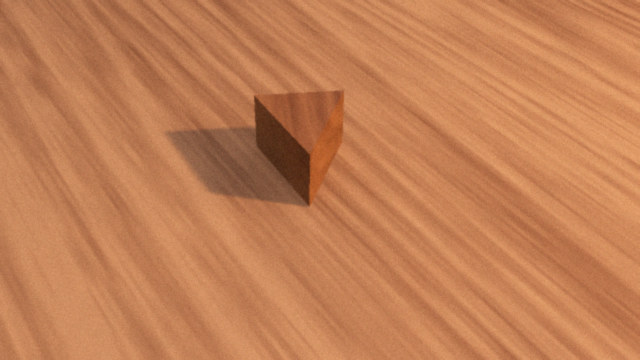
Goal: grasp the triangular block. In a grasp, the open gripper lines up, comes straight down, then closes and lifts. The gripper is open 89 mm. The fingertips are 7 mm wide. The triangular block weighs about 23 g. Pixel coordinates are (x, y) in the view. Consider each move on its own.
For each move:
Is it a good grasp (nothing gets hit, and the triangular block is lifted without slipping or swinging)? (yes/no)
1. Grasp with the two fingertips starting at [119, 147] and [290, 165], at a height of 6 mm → no
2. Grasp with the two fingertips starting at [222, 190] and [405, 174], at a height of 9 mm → yes
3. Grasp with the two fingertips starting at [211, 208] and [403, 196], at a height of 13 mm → no
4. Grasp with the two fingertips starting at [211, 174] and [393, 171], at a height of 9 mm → yes
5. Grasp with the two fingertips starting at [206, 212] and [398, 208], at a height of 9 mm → no
